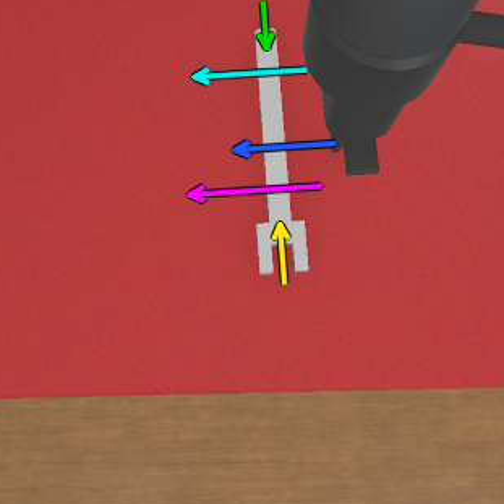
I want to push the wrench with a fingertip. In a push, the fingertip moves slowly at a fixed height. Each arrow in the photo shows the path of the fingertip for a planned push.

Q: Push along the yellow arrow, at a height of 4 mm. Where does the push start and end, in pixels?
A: From (284, 283) to (279, 224)

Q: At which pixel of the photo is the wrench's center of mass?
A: (275, 158)

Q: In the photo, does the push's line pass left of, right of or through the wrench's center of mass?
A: Through it

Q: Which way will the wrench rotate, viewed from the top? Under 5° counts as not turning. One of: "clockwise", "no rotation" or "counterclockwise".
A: no rotation
